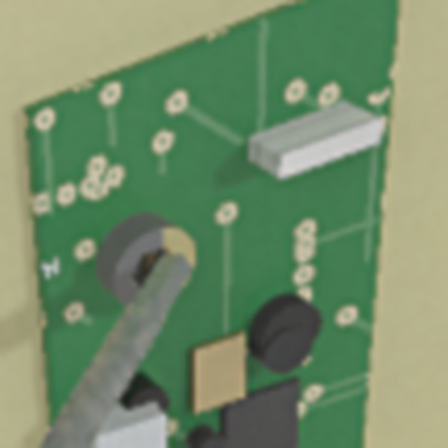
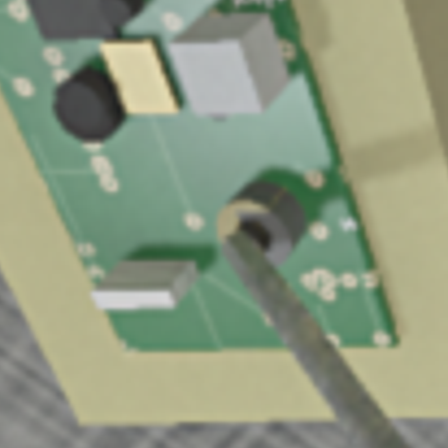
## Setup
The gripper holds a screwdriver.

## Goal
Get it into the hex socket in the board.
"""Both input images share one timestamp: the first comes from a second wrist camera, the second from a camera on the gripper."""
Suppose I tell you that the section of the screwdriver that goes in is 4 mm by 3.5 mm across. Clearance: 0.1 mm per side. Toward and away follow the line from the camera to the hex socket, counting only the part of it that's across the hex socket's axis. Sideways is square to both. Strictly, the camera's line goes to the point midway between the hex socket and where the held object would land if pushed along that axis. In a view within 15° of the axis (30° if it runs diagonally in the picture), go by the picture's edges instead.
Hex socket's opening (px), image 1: [154, 269]
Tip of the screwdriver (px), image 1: [172, 270]
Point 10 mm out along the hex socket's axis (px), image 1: [191, 300]
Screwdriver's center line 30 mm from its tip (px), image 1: [83, 416]
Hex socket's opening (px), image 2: [253, 236]
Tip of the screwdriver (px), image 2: [238, 246]
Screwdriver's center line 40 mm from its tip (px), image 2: [347, 397]
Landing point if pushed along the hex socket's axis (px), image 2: [244, 238]
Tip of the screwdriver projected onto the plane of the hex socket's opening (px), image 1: [165, 263]
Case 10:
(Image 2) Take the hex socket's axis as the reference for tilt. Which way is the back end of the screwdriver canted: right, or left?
It's canted right.
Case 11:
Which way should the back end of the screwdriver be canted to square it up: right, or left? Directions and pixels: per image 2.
It should be canted left.
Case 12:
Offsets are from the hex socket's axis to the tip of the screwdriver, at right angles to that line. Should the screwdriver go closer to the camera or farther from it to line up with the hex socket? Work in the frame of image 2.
Closer
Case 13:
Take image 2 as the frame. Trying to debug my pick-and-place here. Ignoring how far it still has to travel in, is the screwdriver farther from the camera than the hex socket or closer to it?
Farther
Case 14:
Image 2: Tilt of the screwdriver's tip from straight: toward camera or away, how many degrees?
Away, 27°
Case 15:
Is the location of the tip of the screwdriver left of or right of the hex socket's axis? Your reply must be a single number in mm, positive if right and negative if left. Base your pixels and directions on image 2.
-0.6
